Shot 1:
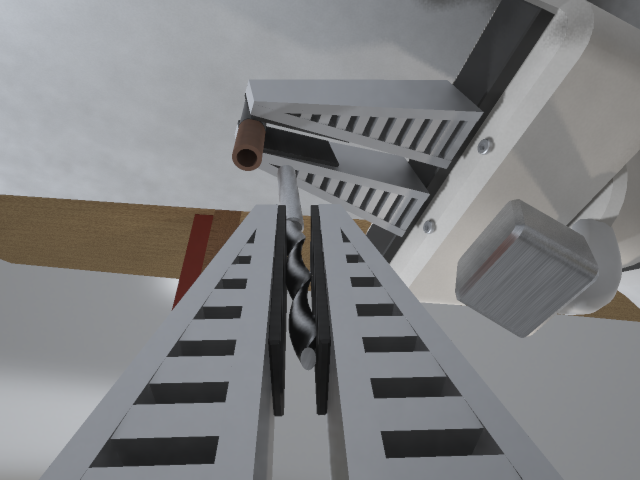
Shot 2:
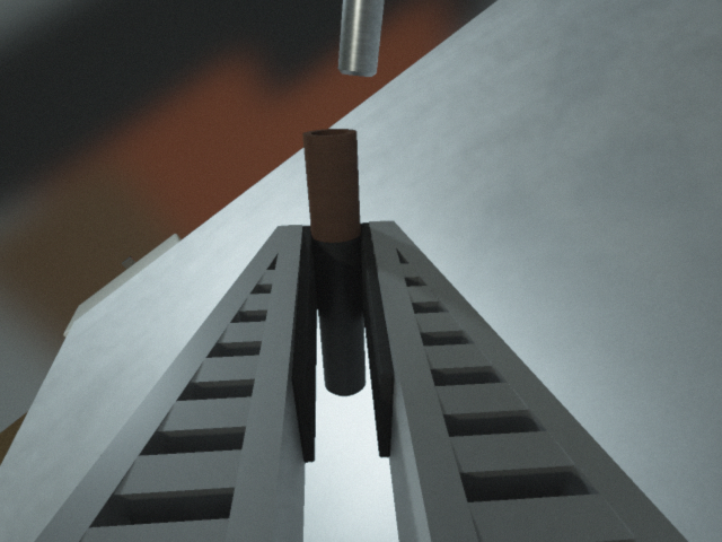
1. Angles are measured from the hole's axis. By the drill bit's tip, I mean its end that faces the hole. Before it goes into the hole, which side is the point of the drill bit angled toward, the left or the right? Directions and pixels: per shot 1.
It's angled toward the left.

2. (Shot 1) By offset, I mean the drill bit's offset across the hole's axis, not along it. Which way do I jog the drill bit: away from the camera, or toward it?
away

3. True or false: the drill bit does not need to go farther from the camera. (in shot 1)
False

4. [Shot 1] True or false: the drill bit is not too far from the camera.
True

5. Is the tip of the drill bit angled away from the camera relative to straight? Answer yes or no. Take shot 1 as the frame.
yes

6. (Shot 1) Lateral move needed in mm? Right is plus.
-10 mm
